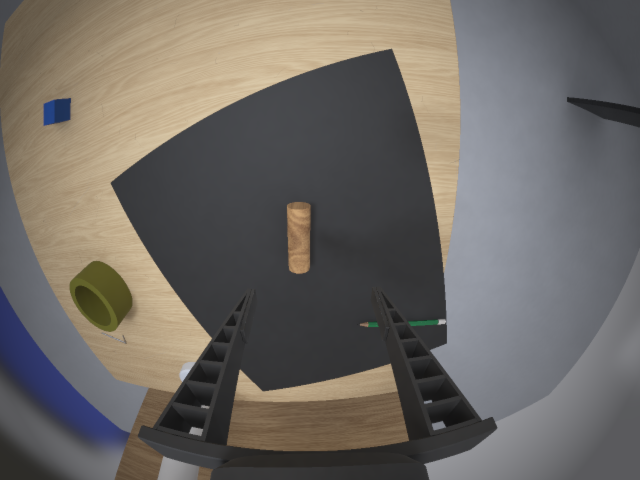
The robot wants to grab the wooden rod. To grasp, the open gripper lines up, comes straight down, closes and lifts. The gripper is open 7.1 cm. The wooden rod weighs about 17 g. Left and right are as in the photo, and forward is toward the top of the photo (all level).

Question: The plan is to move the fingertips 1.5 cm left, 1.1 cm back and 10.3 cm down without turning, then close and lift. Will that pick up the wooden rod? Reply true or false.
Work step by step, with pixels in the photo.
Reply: Open fingertips: [262, 237] and [333, 236]
Their height above the table: 2.0 cm
Way in: clear.
The fingers overlap it by 0.2 cm from their tips.
They meet a corner or a slope.
That's too steep for friction to hold.
Answer: false
